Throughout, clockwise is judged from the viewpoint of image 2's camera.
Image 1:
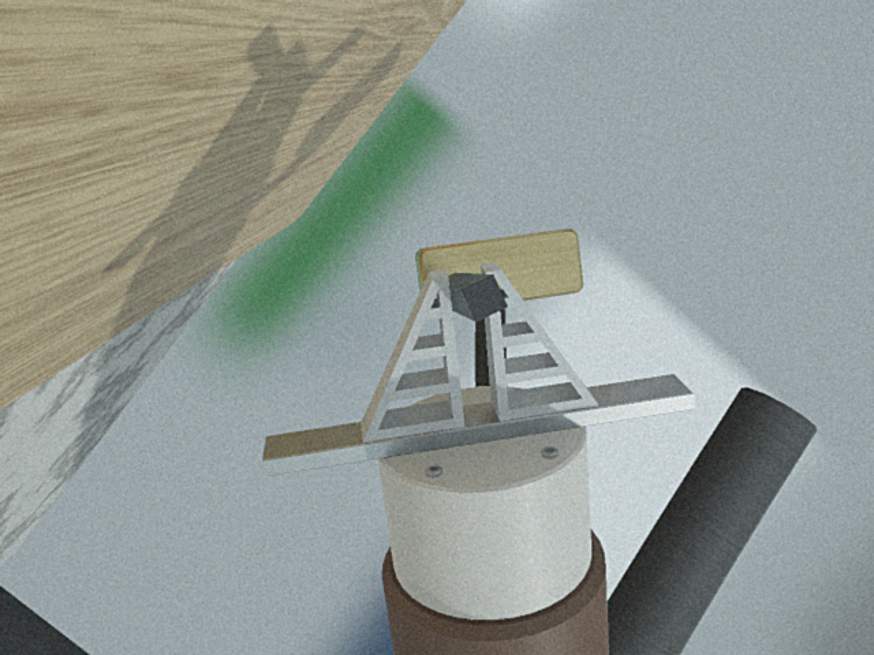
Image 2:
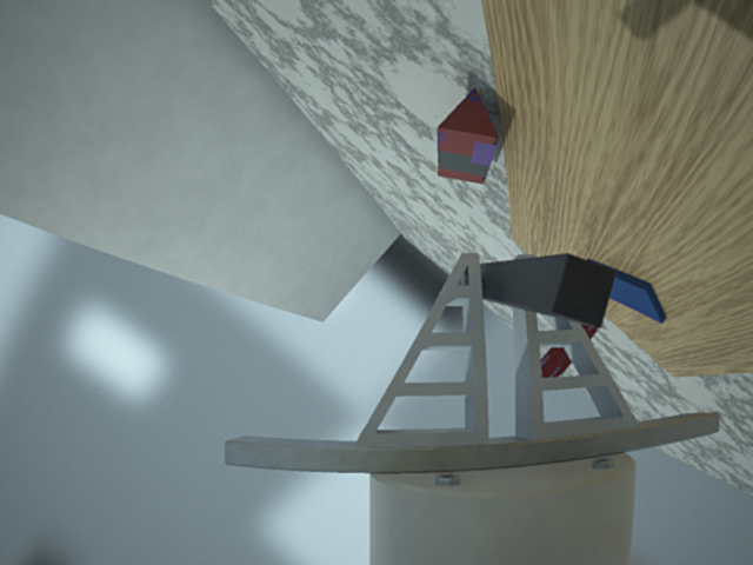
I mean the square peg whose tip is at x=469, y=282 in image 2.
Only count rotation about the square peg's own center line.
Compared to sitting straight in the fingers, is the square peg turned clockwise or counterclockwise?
clockwise

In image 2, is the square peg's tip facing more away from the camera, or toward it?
away

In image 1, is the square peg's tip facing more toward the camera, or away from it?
toward
